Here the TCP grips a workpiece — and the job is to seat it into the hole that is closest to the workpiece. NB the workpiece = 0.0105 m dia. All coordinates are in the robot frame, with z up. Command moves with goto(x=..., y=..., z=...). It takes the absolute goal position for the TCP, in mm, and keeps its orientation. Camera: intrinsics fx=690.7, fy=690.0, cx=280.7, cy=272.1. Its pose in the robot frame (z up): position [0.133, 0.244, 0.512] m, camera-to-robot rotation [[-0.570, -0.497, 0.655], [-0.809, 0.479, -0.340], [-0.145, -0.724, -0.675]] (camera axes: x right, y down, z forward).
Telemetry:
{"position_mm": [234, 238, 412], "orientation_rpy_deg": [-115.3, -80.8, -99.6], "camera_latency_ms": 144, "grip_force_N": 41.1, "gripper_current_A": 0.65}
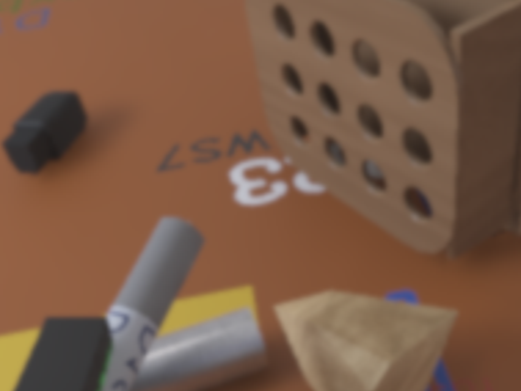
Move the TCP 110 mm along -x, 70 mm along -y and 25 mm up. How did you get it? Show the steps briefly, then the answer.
Now at [234, 238, 412]
Move by [-110, -70, 25]
x: 234 - 110 = 124
y: 238 - 70 = 168
z: 412 + 25 = 437
So: goto(x=124, y=168, z=437)
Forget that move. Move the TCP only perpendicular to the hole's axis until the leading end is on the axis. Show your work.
Now at [234, 238, 412]
Move by [4, 0, 3]
x: 234 + 4 = 238
y: 238 + 0 = 238
z: 412 + 3 = 415
So: goto(x=238, y=238, z=415)
